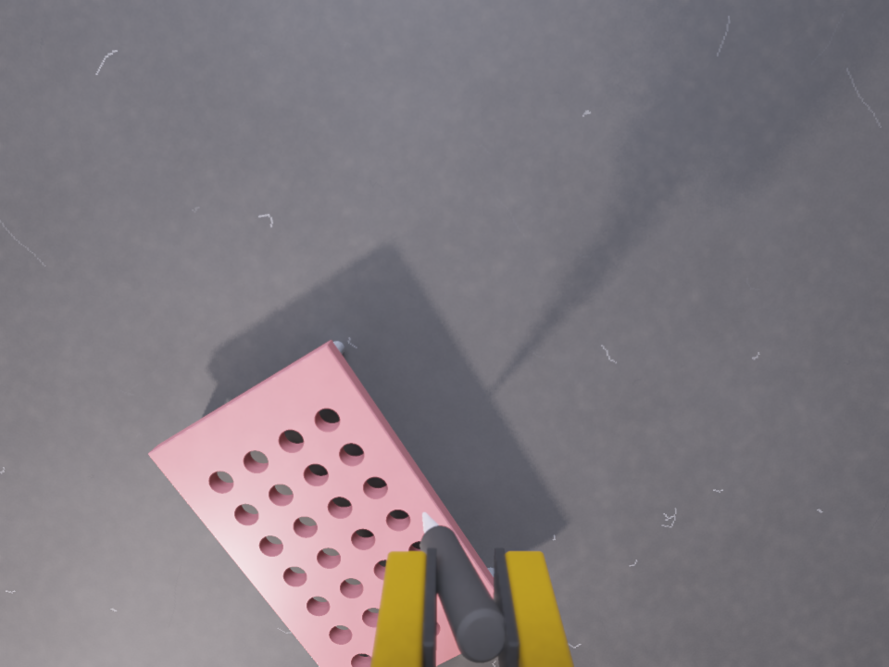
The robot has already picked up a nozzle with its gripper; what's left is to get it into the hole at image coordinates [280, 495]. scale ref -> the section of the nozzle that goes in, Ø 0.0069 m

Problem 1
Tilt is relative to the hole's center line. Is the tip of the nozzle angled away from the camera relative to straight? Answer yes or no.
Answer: yes
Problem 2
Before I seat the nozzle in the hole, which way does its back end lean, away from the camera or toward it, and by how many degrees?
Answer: Toward the camera, by 17 degrees.
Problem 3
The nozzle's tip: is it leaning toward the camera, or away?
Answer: away
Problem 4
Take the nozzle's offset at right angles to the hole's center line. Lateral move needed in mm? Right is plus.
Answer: -43.8 mm
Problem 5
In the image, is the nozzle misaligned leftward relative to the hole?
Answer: No
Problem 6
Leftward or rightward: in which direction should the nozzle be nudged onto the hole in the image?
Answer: Leftward
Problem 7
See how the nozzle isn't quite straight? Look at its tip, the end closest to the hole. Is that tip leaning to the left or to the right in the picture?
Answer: Left
